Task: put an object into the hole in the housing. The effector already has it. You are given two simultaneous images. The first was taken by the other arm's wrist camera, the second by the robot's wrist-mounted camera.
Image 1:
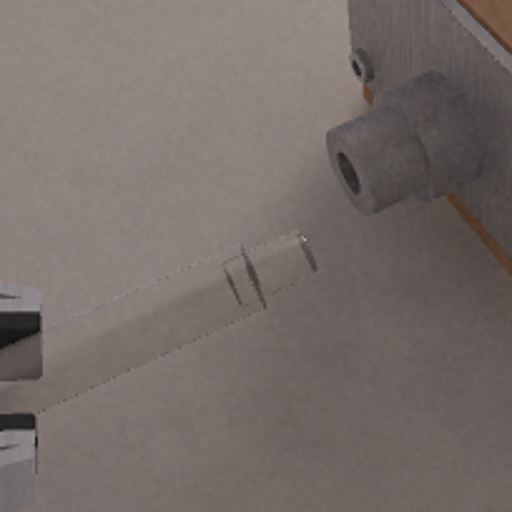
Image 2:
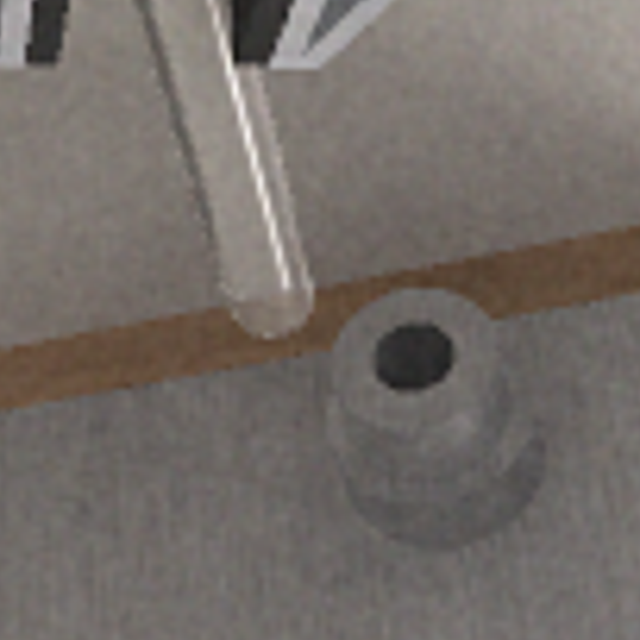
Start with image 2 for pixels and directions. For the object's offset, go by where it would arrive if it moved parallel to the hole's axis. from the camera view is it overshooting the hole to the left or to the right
to the left
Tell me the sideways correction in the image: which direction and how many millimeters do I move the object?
Right, 9.5 mm
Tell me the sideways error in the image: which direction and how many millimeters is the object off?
Left, 9.5 mm
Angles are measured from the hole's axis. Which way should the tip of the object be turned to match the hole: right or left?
Right
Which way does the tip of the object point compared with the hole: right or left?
Left
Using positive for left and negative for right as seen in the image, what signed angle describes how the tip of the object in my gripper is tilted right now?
3°
